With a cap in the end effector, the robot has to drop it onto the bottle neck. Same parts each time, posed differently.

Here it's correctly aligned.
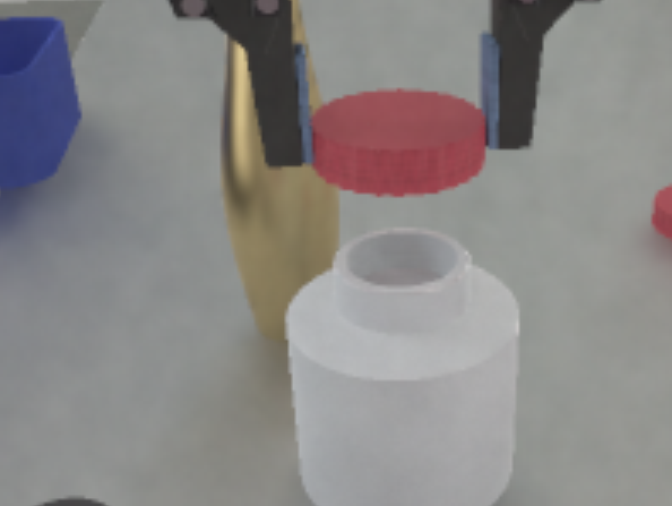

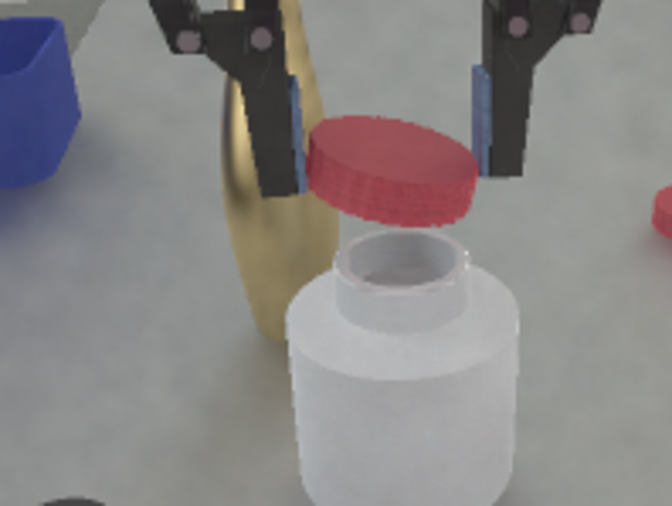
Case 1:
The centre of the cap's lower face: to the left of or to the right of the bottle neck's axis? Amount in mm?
left, 3 mm
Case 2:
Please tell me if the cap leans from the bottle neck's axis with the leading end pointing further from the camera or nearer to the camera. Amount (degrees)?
nearer, 1°
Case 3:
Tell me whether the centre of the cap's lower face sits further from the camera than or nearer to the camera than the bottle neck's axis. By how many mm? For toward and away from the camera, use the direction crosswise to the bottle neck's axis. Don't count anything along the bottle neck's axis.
0 mm
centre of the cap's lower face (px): [387, 188]
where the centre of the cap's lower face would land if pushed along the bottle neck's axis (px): [390, 258]

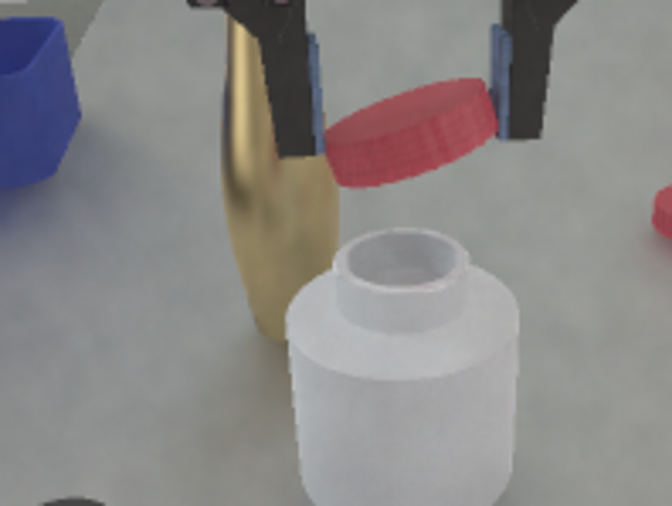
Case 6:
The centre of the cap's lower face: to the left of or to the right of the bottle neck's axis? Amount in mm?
right, 4 mm
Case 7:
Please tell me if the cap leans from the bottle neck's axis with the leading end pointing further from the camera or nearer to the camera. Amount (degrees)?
nearer, 8°
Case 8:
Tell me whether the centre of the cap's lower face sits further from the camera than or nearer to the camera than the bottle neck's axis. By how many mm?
further, 1 mm
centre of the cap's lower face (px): [417, 151]
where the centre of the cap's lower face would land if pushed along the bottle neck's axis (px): [418, 256]

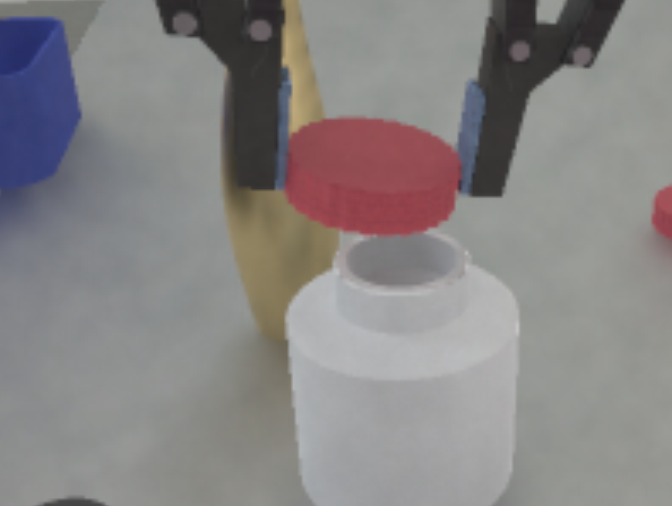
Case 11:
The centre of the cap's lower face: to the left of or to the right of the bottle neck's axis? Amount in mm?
left, 7 mm
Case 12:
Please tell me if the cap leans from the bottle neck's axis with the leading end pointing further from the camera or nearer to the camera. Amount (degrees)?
further, 2°
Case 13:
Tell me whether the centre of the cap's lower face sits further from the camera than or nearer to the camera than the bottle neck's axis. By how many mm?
nearer, 3 mm
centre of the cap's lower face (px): [370, 193]
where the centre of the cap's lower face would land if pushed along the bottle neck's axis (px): [373, 264]

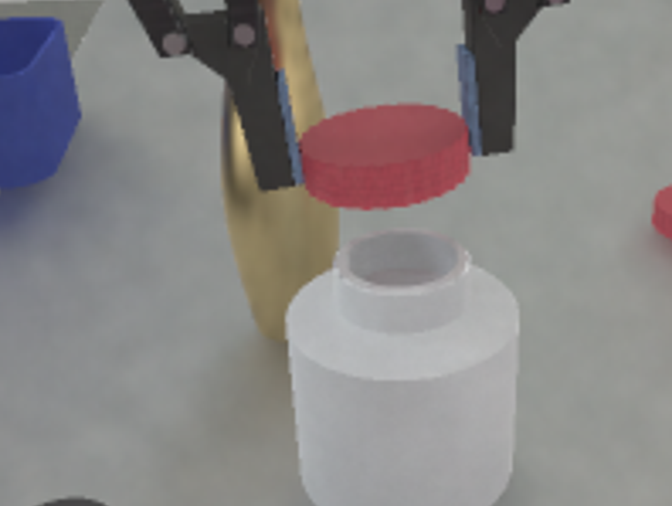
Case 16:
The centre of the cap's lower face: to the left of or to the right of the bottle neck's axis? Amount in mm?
left, 3 mm
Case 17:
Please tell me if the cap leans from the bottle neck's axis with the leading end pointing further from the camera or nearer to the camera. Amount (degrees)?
nearer, 1°
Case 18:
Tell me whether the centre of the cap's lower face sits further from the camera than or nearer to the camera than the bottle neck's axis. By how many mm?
further, 6 mm
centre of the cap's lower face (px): [388, 173]
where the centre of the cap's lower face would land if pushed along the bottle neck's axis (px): [390, 248]

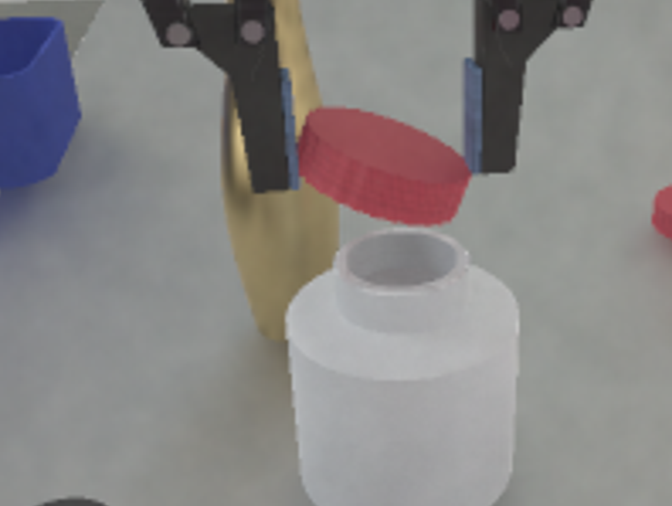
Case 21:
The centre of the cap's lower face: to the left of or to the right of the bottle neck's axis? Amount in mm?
left, 6 mm
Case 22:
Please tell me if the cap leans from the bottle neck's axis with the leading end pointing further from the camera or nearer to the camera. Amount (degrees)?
nearer, 3°
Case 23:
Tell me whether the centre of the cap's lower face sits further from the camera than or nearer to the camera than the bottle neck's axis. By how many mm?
nearer, 2 mm
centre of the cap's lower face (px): [376, 184]
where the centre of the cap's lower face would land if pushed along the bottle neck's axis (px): [379, 262]
